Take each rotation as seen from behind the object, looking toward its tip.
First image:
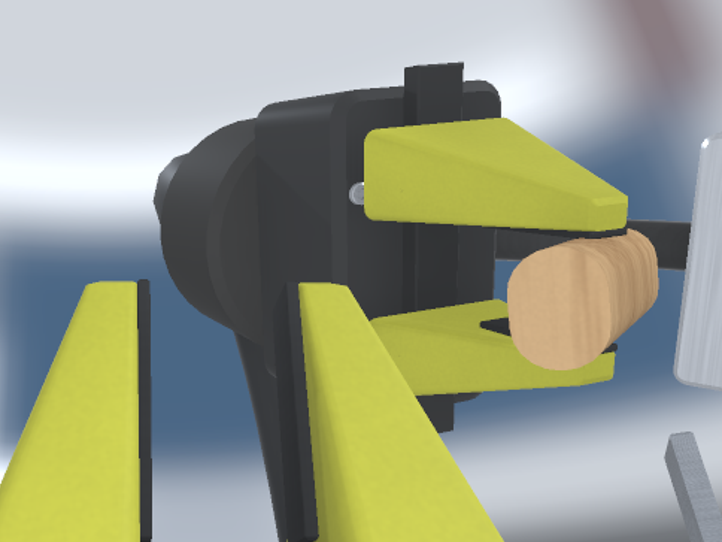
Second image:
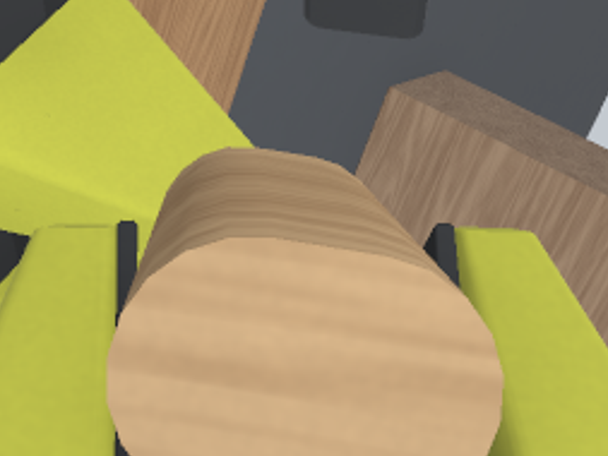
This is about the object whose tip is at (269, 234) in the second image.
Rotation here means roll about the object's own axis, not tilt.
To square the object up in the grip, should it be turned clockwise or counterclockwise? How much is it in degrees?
counterclockwise, 8°
